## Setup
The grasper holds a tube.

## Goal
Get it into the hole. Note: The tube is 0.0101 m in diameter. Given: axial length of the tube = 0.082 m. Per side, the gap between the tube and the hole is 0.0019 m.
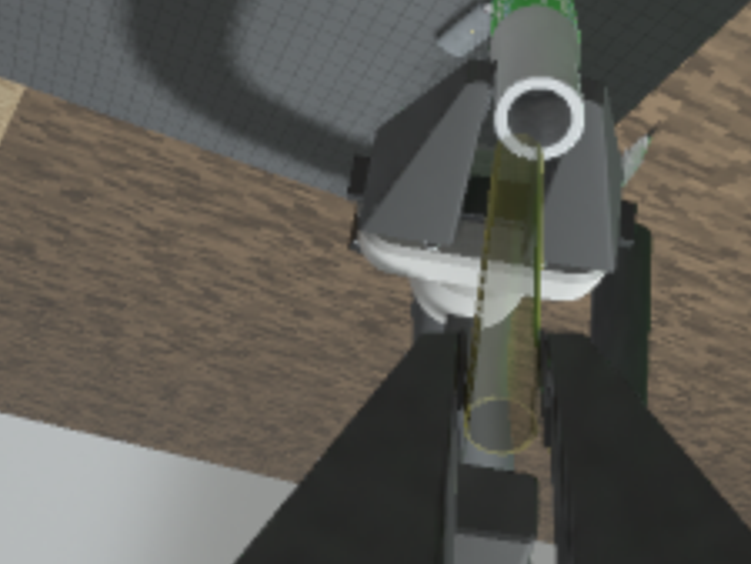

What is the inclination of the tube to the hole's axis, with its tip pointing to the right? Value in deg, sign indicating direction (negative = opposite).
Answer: 2.0
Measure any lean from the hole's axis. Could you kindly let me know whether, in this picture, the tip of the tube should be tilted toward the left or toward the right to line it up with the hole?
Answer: The tip should be tilted toward the left.
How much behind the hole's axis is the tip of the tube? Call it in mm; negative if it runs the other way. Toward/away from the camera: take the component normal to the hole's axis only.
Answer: 3.3
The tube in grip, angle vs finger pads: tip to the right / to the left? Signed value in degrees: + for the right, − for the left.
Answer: 2.8
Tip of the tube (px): (518, 155)
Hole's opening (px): (539, 118)
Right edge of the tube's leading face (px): (543, 154)
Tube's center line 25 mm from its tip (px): (514, 214)
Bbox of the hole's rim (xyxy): [506, 88, 572, 148]
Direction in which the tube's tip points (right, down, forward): [0.06, -0.49, 0.87]
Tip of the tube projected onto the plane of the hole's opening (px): (518, 133)
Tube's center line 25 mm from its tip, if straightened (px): (519, 214)
